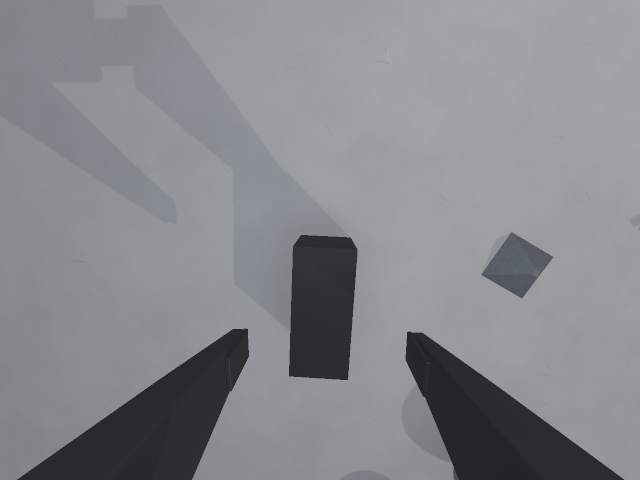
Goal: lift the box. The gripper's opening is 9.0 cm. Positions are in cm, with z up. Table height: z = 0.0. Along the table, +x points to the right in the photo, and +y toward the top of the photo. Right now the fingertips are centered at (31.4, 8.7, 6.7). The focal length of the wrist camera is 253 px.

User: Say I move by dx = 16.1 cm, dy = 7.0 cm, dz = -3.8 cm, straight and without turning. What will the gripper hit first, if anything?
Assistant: Nothing

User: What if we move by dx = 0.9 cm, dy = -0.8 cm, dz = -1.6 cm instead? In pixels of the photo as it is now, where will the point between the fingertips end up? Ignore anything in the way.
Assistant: (340, 341)

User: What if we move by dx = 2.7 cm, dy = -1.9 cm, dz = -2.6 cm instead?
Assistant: (365, 348)

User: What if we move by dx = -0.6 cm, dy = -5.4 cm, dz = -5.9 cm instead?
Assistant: (319, 362)

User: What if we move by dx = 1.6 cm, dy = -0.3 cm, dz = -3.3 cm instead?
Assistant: (349, 320)

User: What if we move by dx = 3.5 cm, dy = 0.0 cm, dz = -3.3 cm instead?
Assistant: (376, 317)

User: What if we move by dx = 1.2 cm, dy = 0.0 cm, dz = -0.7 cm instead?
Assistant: (347, 337)
